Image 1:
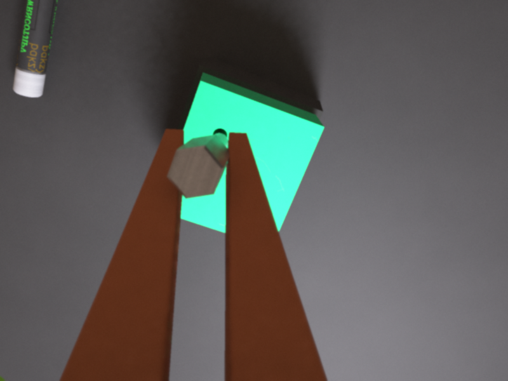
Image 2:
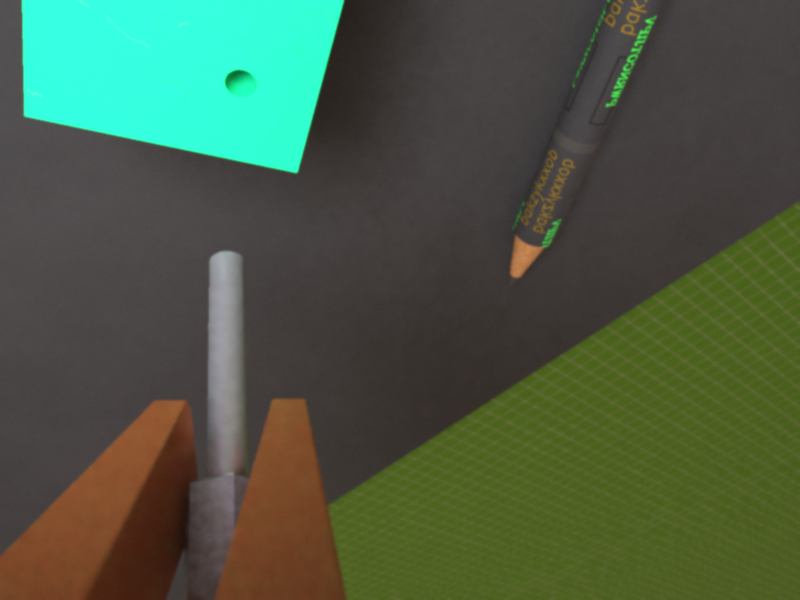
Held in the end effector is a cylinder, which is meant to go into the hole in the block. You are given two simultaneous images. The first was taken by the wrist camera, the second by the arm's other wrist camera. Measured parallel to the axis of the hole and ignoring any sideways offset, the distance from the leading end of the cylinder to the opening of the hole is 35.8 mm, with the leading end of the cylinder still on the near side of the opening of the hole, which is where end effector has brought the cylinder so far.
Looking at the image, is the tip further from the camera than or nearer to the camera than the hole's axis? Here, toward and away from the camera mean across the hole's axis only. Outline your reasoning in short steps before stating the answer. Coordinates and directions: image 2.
Image 2: tip at (227, 258), hole at (240, 83)
Image 1: tip at (219, 141), hole at (219, 135)
Let g be the gap along the axis, d the offset away from image 2's camera, and s the offset to the right in image 2
s ≈ 2.0 mm
In image 2 it looks 25.9 mm out along the axis: 0.55 g + 0.83 d - 0.01 s = 25.9
In image 1 it looks 1.9 mm out along the axis: 0.26 g - 0.93 d - 0.25 s = 1.9
Solving: g = 35.9 mm, d = 7.5 mm
So: further
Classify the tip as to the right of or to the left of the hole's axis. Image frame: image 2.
right
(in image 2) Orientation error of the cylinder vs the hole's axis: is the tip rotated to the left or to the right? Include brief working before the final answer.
Tip at (227, 258)
30 mm back along its center line: (227, 440)
If it were straight, that would be at (204, 422)
The difference has a component of 26.2 px to the right
At about 7.81 px/mm, that's 26.2 / 7.81 = 3.4 mm
Its tail end leans asin(3.4 / 30) = 7° that way, so its tip points to the left
So: left
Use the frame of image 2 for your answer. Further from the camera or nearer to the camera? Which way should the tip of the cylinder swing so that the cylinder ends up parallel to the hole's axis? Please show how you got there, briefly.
If it were straight, the cylinder would be seen about 45° from end-on
It's seen about 54° from end-on
Its tail end leans 54 - 45 = 9° further from the camera, so its tip points nearer to the camera
So: further
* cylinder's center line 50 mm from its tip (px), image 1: (202, 163)
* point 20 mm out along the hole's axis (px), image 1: (219, 150)
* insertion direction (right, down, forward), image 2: [-0.04, -0.73, 0.68]
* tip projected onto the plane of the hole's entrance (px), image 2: (246, 119)
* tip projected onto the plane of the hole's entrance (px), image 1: (220, 115)
